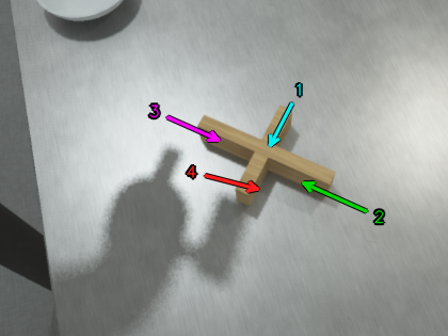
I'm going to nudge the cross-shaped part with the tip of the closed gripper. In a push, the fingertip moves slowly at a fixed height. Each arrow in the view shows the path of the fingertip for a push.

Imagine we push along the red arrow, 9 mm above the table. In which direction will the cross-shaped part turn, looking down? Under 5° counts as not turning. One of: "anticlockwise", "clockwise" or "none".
anticlockwise
